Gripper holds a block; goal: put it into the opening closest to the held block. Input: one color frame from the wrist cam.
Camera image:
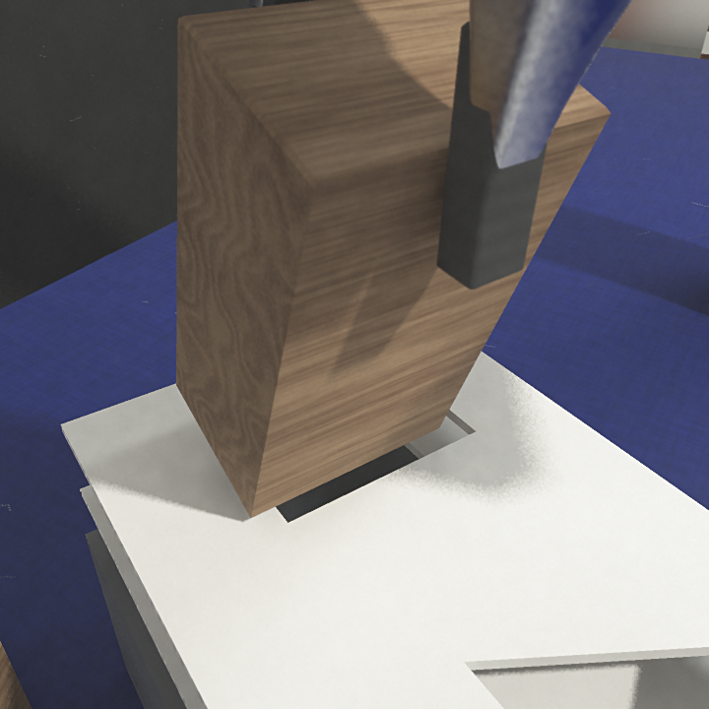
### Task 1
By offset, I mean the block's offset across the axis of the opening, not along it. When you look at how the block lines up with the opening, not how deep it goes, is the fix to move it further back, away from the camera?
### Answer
Yes
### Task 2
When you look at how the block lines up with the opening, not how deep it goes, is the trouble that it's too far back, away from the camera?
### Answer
No
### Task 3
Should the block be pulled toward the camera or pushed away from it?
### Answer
pushed
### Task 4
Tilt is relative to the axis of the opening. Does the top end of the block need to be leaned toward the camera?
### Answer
No
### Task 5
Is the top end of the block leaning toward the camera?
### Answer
Yes
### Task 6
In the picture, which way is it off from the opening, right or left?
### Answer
left
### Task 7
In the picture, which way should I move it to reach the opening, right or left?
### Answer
right
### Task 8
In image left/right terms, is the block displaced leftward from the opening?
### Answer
Yes
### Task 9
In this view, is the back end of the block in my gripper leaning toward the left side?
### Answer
No
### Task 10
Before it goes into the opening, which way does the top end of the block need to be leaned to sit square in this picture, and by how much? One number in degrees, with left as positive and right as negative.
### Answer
10°
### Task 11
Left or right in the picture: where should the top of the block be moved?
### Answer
Left
